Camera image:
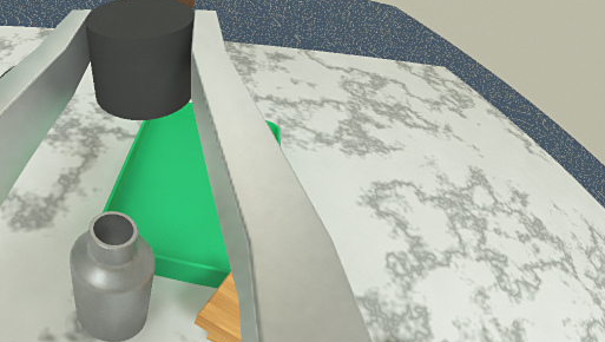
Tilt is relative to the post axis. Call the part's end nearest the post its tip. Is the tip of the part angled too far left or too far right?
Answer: Too far right
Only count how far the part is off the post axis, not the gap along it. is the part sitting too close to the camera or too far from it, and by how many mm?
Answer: too close to the camera, 19.5 mm
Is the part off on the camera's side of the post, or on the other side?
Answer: the camera's side
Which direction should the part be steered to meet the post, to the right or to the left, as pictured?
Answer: It should be steered to the left.
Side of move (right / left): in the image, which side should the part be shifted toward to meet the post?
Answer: Left
